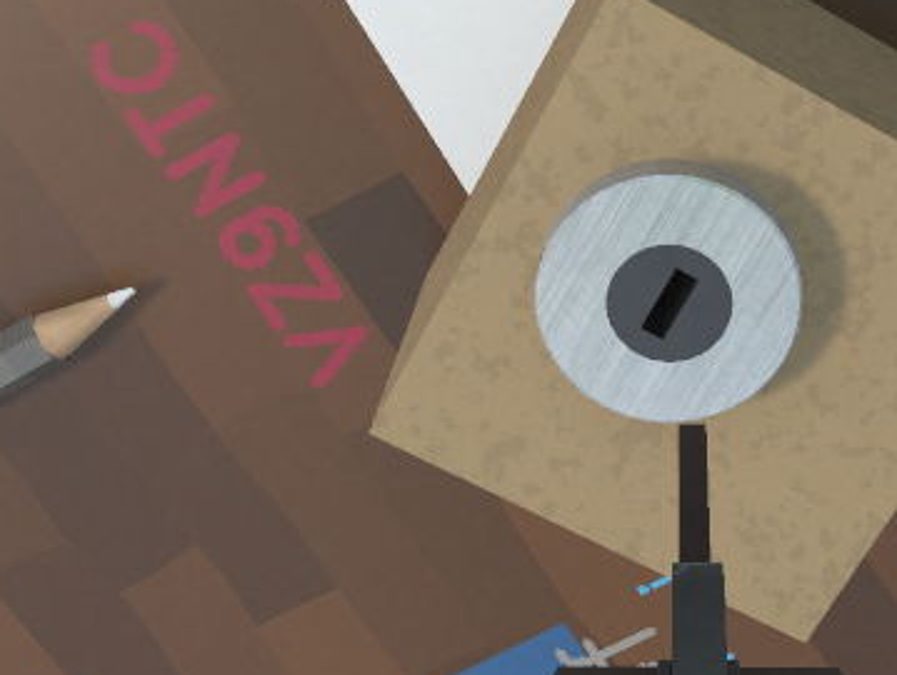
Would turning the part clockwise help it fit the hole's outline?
Yes.

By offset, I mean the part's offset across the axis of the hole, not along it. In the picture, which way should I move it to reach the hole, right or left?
left

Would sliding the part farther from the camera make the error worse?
No

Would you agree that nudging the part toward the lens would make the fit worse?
Yes
